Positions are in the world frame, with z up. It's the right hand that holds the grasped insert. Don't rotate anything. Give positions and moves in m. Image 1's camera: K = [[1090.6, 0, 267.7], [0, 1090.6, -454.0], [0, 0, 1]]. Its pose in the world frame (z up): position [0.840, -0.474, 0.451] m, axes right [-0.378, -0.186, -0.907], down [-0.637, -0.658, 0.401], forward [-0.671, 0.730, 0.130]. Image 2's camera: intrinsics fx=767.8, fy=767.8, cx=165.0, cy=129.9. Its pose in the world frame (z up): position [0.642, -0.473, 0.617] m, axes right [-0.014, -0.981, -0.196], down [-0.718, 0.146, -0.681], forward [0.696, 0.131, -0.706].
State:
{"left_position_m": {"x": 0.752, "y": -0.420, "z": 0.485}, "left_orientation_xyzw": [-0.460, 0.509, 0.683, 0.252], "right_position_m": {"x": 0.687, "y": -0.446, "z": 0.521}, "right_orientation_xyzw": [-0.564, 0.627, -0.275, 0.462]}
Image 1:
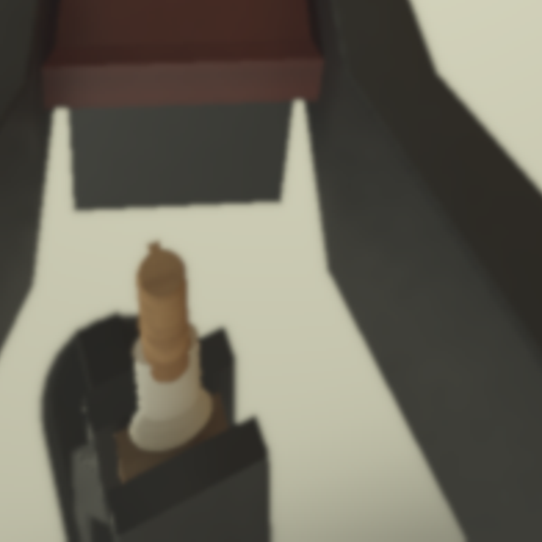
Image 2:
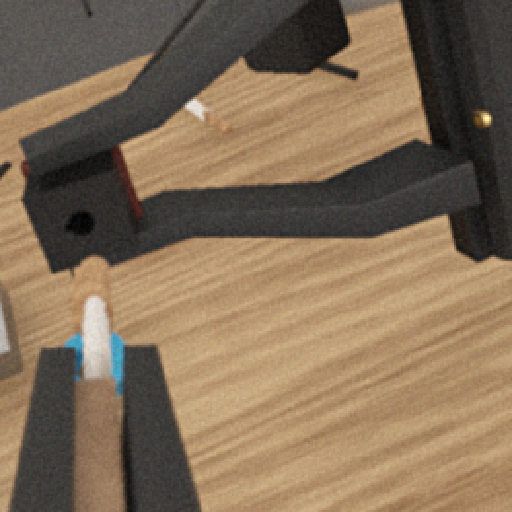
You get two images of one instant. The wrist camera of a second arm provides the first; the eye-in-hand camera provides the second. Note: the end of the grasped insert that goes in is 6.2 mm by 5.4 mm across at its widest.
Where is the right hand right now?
{"x": 0.687, "y": -0.446, "z": 0.521}
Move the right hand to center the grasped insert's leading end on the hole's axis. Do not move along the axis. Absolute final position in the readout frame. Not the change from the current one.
{"x": 0.686, "y": -0.443, "z": 0.520}
